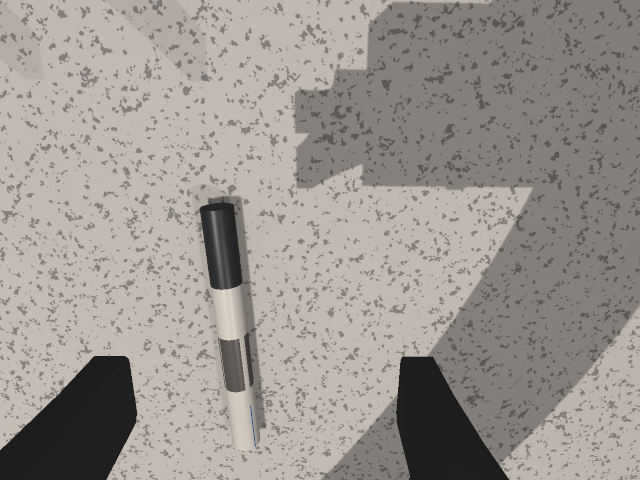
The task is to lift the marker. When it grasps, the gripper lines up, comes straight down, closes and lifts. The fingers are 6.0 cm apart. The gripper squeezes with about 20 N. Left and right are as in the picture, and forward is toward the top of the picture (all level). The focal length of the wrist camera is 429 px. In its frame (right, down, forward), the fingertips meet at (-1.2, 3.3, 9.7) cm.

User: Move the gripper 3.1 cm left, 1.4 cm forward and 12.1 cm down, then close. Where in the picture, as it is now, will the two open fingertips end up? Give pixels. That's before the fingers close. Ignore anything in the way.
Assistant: (163, 202) and (288, 203)

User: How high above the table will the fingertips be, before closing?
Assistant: 0.6 cm

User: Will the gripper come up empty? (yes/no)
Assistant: no
